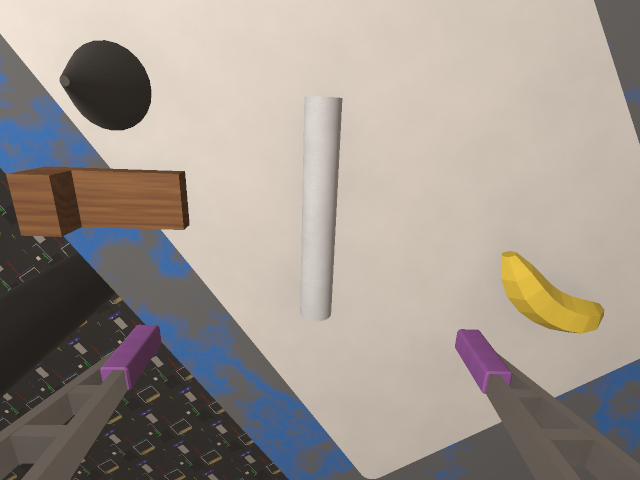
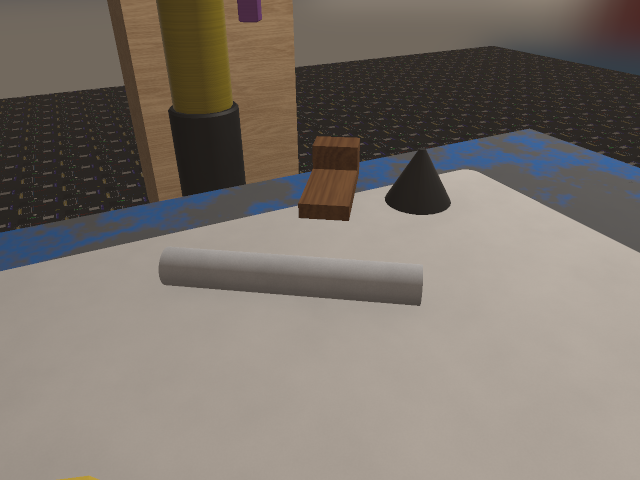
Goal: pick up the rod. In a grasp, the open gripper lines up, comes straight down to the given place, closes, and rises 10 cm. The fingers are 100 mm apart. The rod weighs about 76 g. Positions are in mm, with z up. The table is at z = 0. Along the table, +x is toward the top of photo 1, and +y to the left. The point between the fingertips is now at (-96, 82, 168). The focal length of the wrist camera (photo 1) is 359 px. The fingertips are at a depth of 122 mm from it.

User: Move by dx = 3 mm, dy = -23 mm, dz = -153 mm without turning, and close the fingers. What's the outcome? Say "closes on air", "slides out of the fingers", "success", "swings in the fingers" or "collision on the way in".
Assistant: success

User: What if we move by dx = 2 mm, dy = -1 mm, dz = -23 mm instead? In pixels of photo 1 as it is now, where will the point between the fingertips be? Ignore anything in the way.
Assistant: (312, 297)

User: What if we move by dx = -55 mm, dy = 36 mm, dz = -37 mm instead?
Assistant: (237, 389)

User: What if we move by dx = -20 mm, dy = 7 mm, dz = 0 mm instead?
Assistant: (289, 383)

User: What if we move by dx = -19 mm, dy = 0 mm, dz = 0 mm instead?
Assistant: (310, 381)
